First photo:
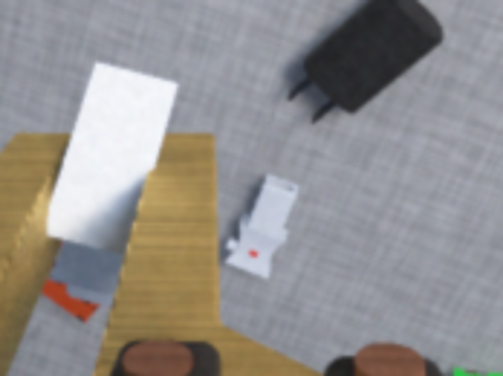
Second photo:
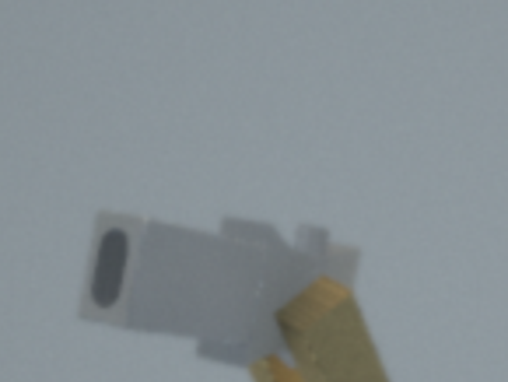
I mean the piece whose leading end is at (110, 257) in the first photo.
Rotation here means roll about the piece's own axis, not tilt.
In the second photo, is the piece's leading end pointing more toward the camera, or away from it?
toward
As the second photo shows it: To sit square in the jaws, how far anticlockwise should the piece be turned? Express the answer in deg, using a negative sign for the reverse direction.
-13
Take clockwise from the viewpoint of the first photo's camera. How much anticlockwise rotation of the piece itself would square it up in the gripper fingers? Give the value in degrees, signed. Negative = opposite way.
13
